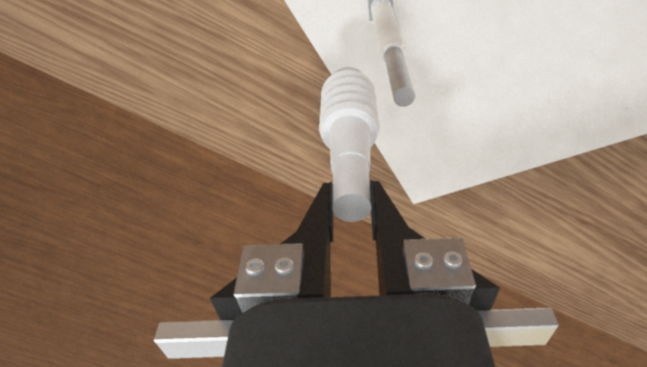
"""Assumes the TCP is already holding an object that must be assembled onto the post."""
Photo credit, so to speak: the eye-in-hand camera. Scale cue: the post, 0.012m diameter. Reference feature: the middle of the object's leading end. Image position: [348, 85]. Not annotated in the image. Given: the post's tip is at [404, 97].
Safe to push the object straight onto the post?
No. Move the object 0.0284 m to the right and 0.0144 m away from the viewer. Then guide it straight on.
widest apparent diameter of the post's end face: 22 px
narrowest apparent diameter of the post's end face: 19 px
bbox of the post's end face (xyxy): [393, 87, 415, 106]
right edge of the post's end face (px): [415, 95]
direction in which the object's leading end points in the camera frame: [-0.02, -0.68, 0.73]
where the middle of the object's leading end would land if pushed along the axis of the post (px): [348, 83]
